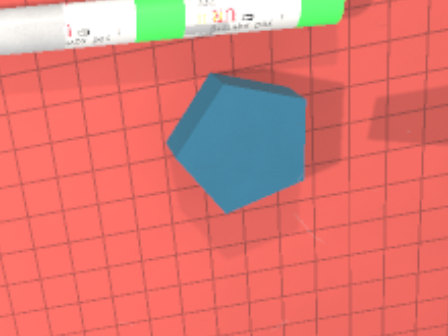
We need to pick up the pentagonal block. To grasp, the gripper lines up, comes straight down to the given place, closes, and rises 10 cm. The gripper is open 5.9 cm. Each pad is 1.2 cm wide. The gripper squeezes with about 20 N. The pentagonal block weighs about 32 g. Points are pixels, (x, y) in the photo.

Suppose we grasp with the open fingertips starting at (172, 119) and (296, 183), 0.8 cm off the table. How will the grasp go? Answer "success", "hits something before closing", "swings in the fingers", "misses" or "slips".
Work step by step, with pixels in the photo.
Way in: clear.
The fingers overlap it by 1.3 cm from their tips.
Width at the pads: 4.8 cm
Once gripped, the pads press on it head-on.
Weight: about 32 g
Center of mass: (239, 140), 0.5 cm horizontally from the middle of where it's gripped
The pads can hold that.
Answer: success
